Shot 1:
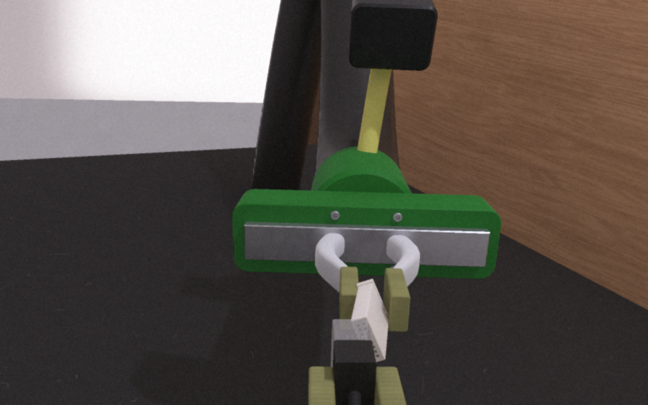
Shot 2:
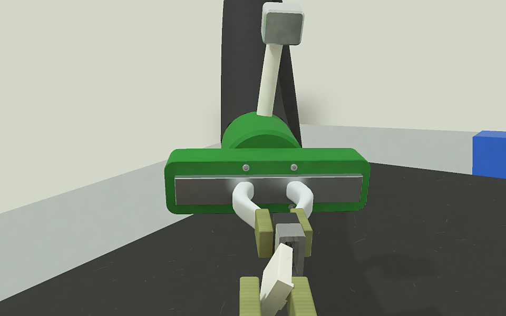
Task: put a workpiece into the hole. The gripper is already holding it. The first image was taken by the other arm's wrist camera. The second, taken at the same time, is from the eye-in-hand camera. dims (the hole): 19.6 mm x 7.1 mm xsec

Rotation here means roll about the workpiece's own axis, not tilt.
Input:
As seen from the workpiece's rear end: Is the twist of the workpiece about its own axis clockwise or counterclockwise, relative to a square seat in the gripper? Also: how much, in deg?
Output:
24° clockwise
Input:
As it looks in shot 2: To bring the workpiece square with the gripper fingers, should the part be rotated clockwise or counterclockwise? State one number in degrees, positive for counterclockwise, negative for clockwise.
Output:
24
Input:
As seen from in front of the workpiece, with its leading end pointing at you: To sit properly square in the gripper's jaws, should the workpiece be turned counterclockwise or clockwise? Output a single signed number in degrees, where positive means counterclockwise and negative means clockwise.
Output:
-24
